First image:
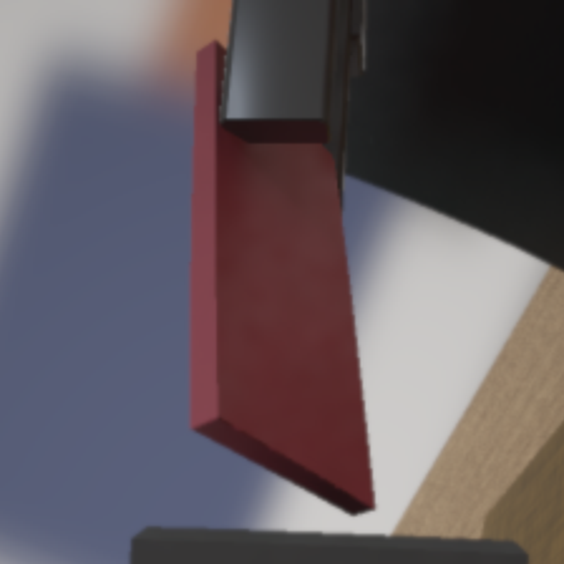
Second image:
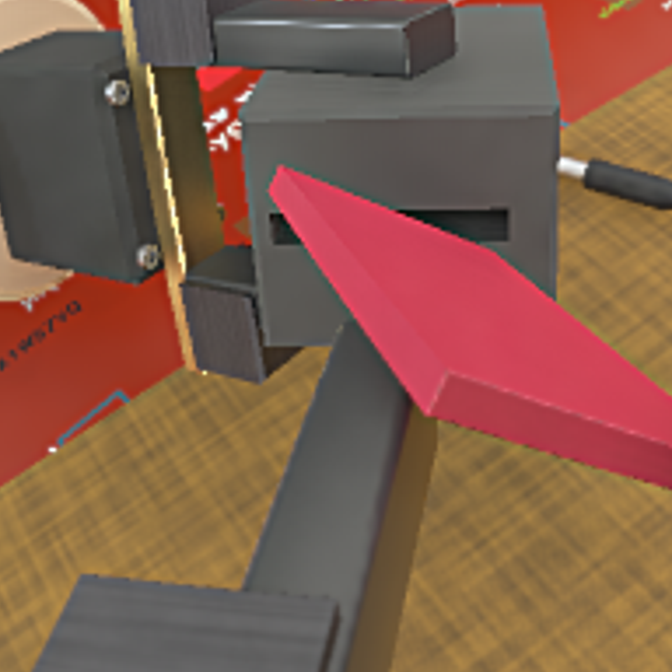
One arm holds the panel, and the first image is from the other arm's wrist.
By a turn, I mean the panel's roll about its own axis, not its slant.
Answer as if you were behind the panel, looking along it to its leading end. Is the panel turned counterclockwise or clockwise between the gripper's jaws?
clockwise
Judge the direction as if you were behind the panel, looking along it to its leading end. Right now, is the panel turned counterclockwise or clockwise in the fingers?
clockwise
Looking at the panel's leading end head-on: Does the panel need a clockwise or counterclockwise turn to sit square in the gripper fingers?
clockwise
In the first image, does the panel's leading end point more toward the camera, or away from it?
toward
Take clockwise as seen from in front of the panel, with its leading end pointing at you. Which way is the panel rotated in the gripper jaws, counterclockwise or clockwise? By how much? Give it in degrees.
counterclockwise, 27 deg
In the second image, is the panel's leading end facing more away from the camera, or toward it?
away
